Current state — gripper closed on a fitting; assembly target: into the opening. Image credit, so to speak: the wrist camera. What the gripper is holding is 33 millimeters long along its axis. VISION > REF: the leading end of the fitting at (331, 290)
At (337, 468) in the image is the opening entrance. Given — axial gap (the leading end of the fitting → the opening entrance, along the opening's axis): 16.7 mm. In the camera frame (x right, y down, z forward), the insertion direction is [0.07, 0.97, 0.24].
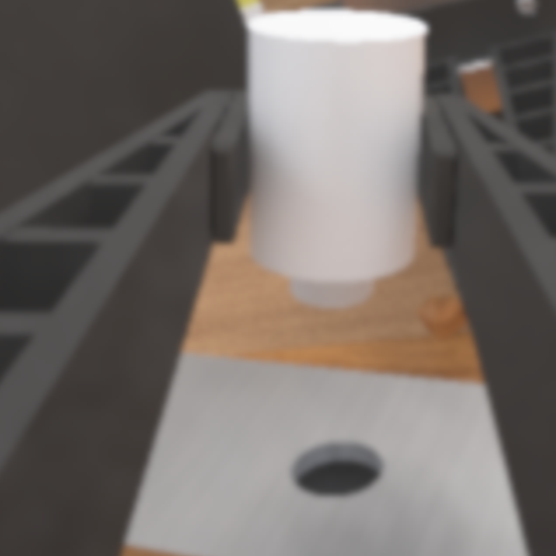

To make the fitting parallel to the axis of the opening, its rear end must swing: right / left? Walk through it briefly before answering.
Leading end at (331, 290)
30 mm back along its center line: (336, 46)
If it were straight, that would be at (311, 47)
The difference has a component of 25.2 px right
At about 8.77 px/mm, that's 25.2 / 8.77 = 2.9 mm
Its rear end leans asin(2.9 / 30) = 6° that way, so its leading end points left
Answer: left

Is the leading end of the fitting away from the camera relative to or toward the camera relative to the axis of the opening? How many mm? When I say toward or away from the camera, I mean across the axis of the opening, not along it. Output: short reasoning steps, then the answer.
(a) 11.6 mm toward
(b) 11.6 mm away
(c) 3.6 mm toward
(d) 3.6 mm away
Leading end at (331, 290), opening at (337, 468)
Gap along the axis ≈ 16.7 mm
Pushed straight in, it lands at (341, 413)
Its miss has a component of 54.3 px away from the camera
Scale that way ≈ 4.69 px/mm
Offset = 54.3 / 4.69 = 11.6 mm
Answer: b
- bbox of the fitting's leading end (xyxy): [291, 274, 370, 307]
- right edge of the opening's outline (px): (383, 463)
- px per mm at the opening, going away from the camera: 5.2
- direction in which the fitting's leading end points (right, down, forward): [-0.02, 0.97, 0.24]
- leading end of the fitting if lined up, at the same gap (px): (326, 335)
